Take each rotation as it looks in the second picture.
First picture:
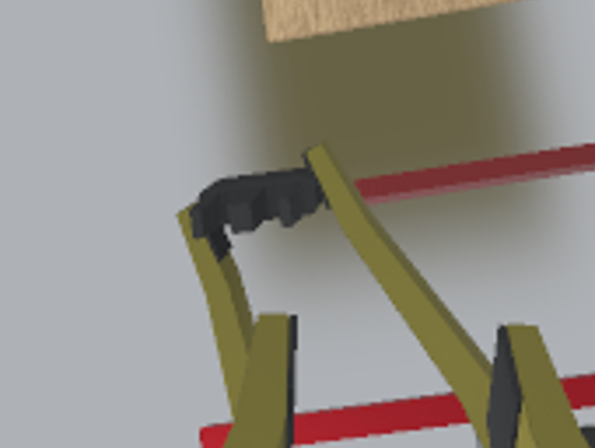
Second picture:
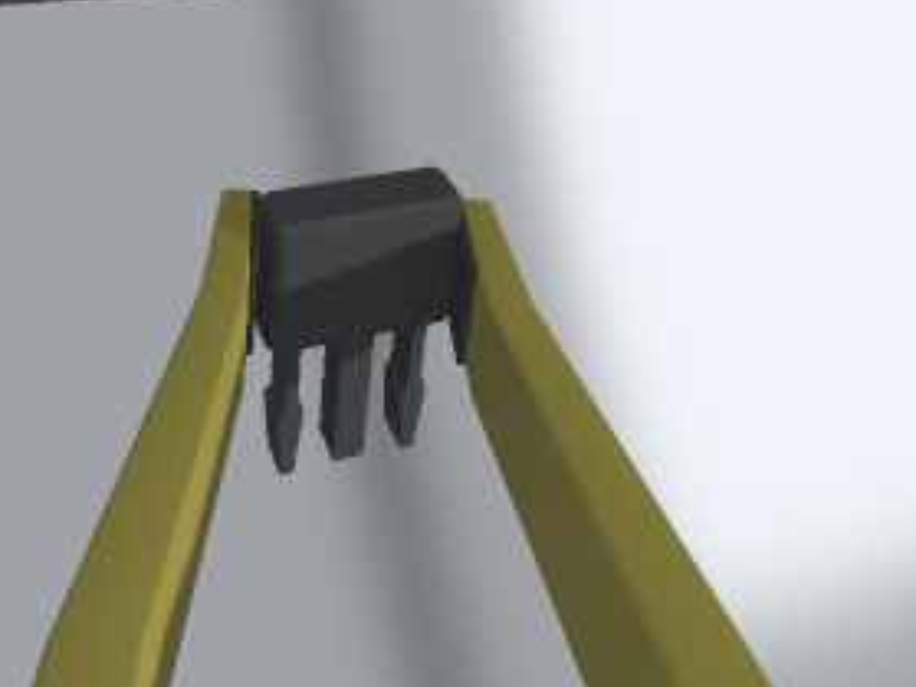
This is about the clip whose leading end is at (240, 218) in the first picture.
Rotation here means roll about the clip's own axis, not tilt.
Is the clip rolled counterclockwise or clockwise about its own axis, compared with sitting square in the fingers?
counterclockwise
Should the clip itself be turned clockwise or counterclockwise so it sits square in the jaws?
clockwise
